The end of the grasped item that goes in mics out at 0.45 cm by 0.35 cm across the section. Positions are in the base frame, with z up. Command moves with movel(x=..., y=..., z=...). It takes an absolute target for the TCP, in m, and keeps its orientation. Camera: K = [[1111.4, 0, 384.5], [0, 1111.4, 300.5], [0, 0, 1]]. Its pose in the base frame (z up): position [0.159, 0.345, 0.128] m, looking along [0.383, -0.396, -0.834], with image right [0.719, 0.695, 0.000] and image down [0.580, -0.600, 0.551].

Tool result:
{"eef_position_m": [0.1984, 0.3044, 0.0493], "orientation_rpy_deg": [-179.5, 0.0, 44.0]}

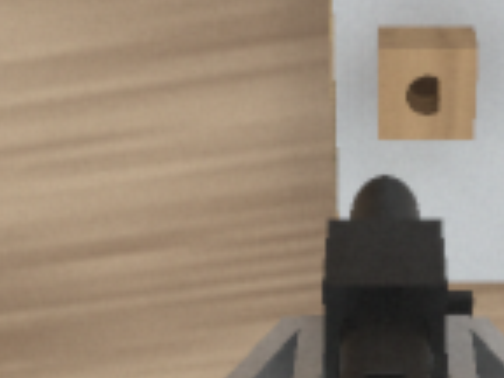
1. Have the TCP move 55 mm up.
movel(x=0.1984, y=0.3044, z=0.1043)
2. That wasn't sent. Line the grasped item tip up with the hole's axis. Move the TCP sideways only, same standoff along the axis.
movel(x=0.2015, y=0.3086, z=0.0493)
